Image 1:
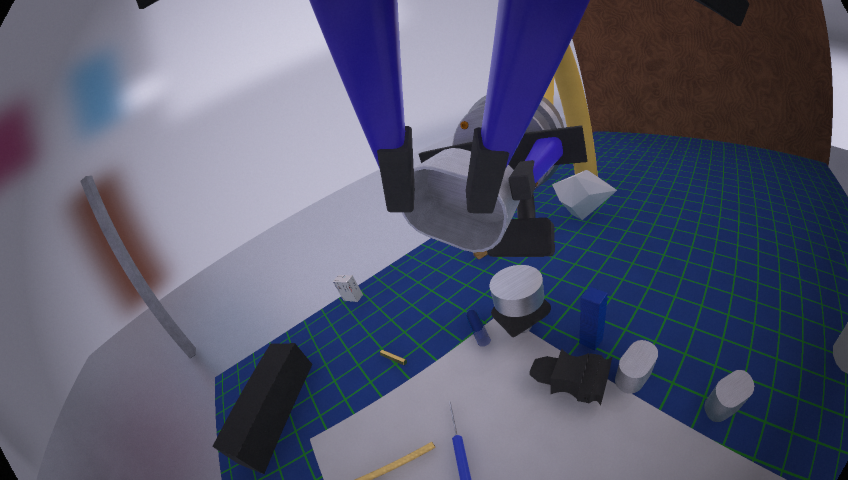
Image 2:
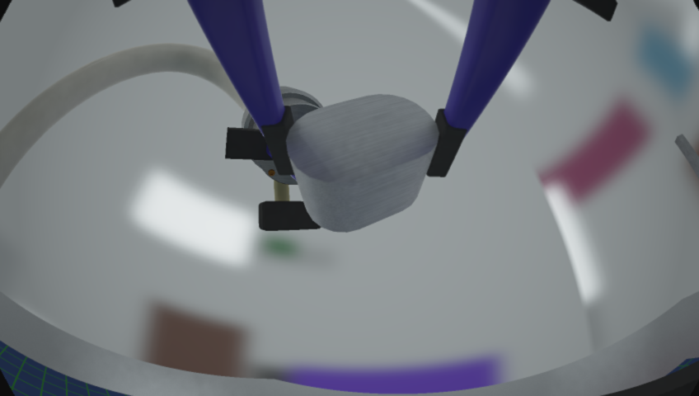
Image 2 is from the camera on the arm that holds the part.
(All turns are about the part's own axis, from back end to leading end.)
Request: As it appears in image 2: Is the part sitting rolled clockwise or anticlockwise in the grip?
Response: Anticlockwise
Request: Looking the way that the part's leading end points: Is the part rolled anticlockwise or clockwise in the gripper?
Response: Anticlockwise
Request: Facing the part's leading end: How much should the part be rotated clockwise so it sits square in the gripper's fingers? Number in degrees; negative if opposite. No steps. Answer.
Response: -25
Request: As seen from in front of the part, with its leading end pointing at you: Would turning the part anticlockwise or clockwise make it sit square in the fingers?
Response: Anticlockwise
